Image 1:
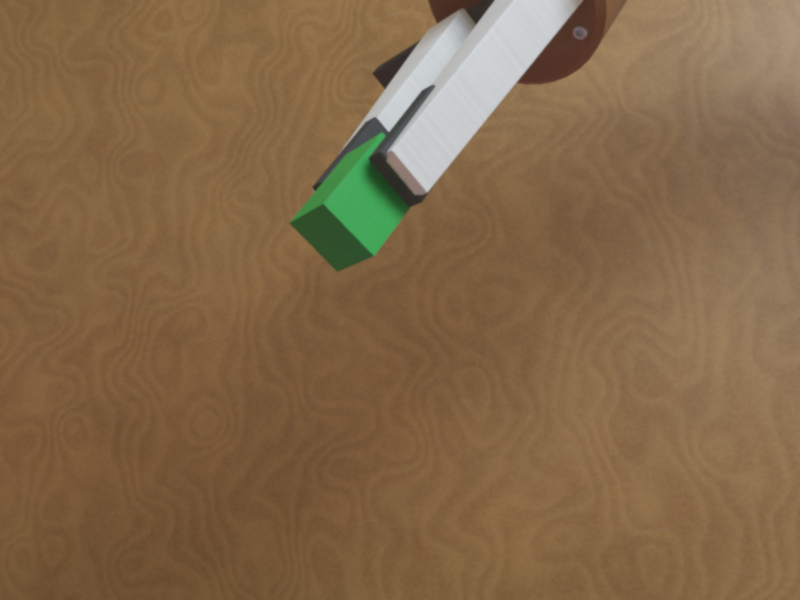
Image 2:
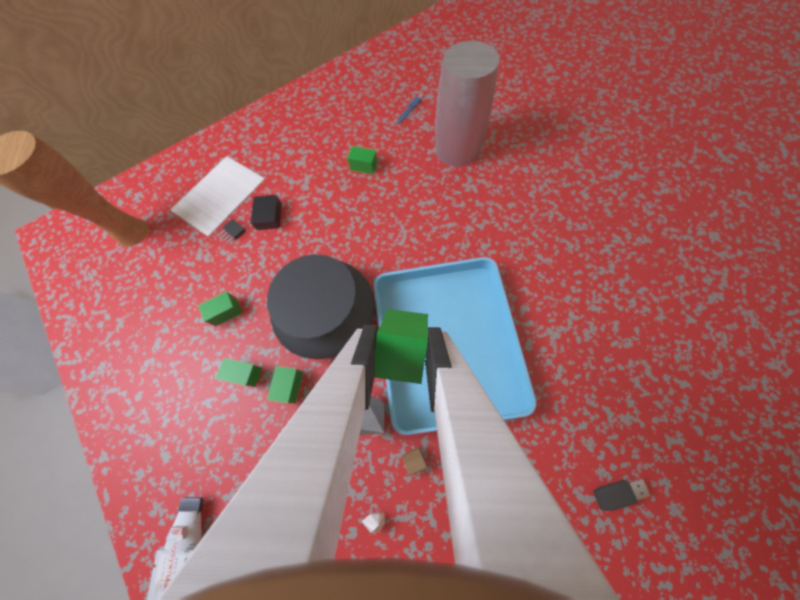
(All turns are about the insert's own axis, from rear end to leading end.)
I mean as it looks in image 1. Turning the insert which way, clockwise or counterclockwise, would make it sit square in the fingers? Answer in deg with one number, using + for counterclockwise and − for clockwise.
-4
